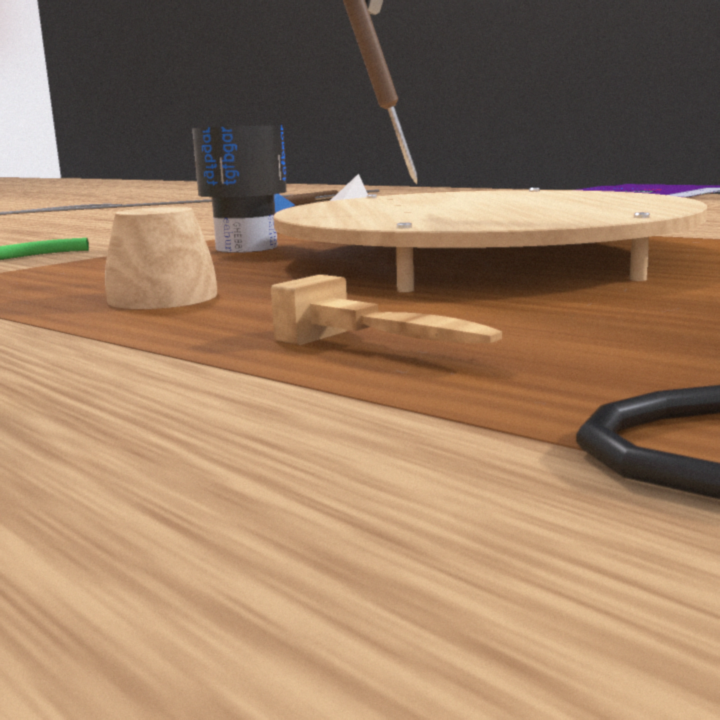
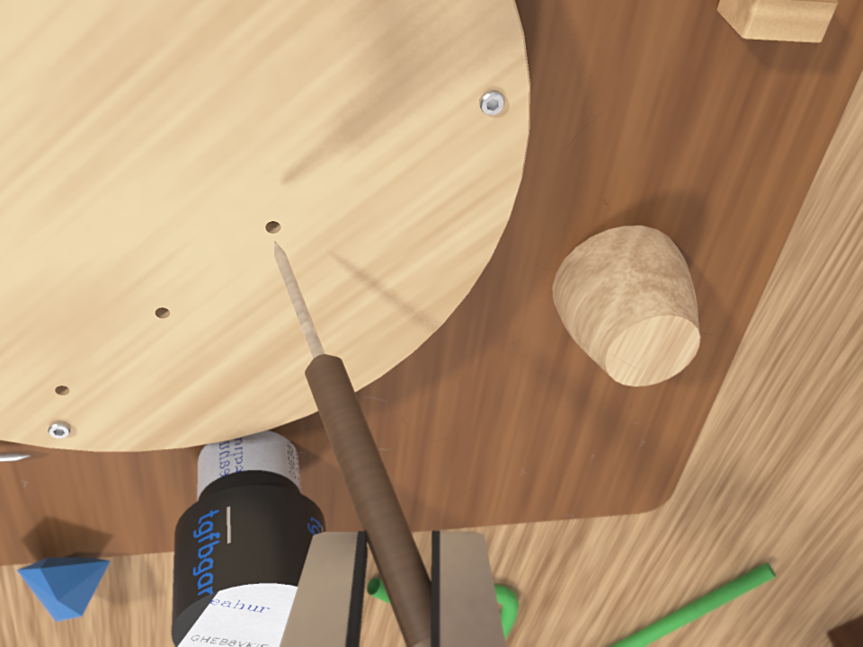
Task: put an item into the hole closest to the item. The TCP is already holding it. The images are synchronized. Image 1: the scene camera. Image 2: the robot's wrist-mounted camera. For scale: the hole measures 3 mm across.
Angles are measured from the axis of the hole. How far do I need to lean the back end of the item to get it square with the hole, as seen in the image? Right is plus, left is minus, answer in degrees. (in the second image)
-13°
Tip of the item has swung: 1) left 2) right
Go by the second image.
1
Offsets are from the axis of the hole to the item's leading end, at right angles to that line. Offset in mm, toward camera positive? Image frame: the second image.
4.1 mm
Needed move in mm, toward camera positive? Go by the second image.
-4.1 mm
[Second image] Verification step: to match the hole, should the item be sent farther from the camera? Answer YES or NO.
YES
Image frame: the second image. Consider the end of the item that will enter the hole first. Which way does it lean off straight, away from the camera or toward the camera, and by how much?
Toward the camera, 14°
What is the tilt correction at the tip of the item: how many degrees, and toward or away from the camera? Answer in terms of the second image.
14° away from the camera
